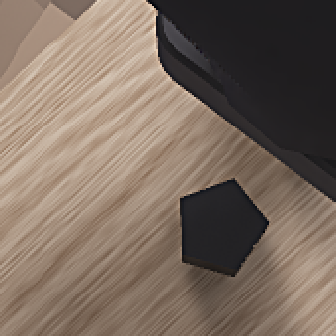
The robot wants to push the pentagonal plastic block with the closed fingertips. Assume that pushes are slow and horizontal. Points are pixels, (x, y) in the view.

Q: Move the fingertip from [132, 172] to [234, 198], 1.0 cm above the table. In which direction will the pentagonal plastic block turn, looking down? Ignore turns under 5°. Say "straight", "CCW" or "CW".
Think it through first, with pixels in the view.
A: In the view, it goes mostly right.
The center of mass is at [219, 229].
The push's line passes above the center of mass.
Pushing right, above the center of mass, turns it clockwise.
Answer: CW
